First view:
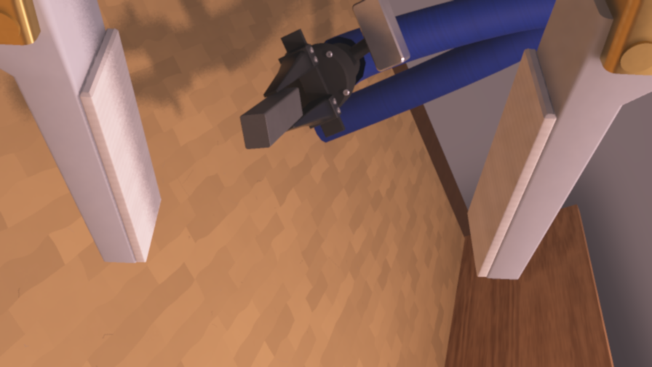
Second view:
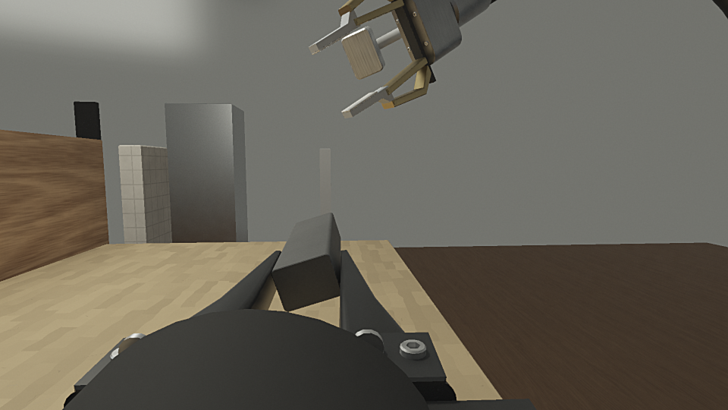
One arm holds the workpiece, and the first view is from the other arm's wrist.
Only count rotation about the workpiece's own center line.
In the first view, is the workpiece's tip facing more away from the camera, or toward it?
toward
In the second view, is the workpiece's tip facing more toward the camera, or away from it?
away
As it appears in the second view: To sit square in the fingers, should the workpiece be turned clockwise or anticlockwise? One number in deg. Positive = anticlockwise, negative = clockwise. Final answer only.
-17
